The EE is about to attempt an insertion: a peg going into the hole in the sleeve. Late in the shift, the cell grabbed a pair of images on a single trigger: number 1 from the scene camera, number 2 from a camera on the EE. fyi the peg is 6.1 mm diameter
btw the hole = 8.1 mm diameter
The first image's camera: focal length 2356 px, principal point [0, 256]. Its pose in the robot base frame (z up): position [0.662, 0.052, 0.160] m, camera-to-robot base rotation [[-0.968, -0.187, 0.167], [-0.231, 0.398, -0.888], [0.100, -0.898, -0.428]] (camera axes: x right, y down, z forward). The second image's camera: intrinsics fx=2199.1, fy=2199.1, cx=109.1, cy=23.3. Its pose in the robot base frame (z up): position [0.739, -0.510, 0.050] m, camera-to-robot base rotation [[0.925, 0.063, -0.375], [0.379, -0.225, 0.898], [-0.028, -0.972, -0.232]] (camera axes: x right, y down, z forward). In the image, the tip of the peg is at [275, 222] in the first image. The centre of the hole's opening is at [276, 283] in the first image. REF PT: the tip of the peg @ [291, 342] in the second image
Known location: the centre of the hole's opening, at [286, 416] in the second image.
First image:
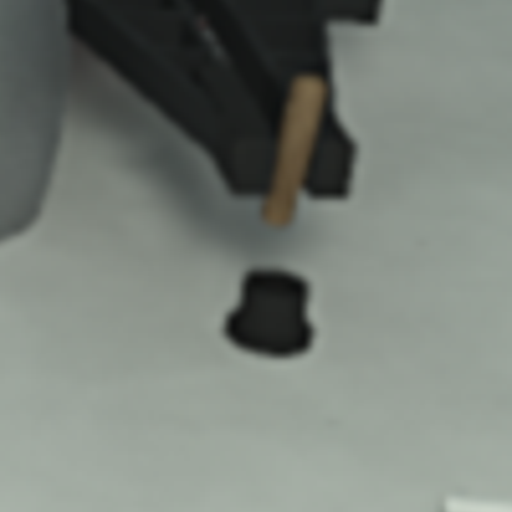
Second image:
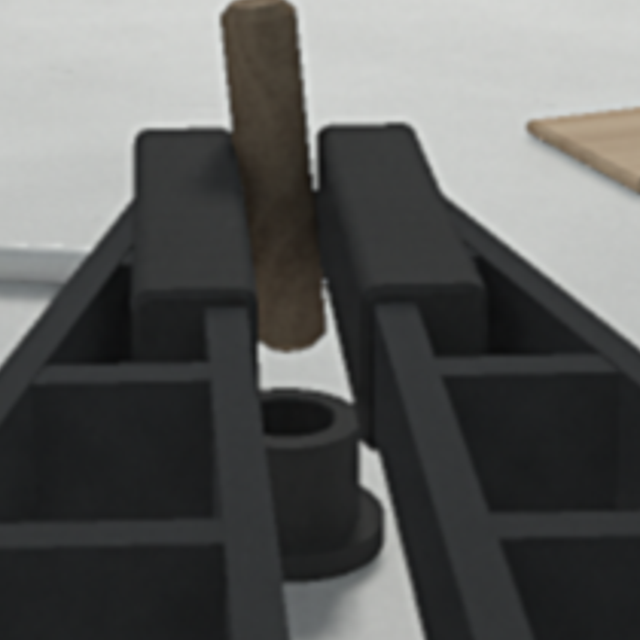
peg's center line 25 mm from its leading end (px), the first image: [307, 98]
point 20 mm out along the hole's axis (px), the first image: [293, 184]
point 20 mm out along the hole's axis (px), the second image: [284, 191]
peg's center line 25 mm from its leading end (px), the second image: [261, 44]
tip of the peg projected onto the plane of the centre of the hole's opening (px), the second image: [292, 449]
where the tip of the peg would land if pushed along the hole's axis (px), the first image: [267, 267]

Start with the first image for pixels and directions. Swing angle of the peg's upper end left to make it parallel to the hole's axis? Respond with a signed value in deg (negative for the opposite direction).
5

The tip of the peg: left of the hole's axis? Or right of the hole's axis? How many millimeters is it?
left, 2.1 mm

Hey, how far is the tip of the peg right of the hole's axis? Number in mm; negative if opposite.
-2.1

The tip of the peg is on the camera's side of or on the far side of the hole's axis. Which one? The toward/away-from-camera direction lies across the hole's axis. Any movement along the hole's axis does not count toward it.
far side

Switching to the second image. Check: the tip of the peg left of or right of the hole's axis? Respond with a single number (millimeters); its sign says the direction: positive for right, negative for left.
0.5

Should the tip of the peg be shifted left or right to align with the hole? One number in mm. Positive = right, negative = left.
-0.5
